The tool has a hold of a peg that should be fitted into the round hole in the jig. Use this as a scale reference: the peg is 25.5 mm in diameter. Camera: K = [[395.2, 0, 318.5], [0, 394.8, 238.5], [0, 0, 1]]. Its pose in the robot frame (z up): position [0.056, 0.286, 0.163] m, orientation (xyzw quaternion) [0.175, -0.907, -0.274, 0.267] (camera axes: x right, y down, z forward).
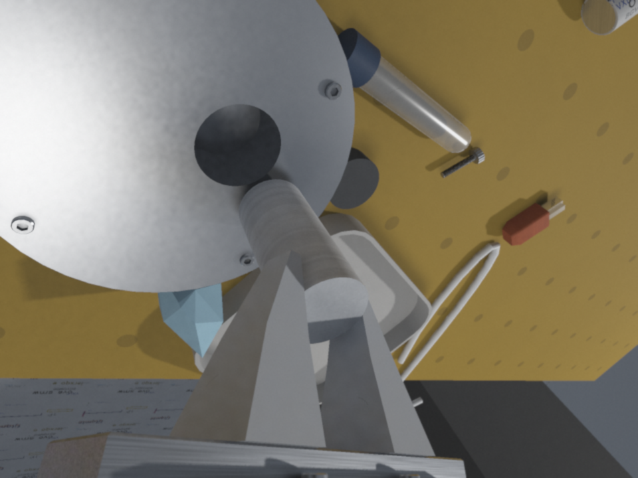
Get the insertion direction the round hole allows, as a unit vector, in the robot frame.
[0.00, 0.00, -1.00]
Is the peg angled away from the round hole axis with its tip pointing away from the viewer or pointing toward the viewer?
Away
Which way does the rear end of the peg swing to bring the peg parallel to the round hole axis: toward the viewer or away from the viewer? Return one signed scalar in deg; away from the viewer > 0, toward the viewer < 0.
2
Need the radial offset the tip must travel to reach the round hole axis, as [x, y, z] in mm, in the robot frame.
[19.4, -17.3, 0.0]
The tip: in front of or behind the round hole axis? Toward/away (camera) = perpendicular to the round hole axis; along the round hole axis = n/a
Behind
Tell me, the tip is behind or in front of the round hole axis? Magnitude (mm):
Behind, 26.0 mm
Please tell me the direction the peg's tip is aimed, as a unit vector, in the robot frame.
[-0.03, 0.01, -1.00]
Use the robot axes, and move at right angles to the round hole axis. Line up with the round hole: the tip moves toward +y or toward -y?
-y
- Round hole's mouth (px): (239, 147)
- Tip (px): (271, 209)
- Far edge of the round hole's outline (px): (257, 180)
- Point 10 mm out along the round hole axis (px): (246, 160)
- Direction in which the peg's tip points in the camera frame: [-0.37, -0.57, 0.73]
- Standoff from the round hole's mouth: 5.5 mm
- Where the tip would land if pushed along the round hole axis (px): (267, 201)
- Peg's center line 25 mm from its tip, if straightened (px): (294, 249)
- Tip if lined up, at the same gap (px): (243, 154)
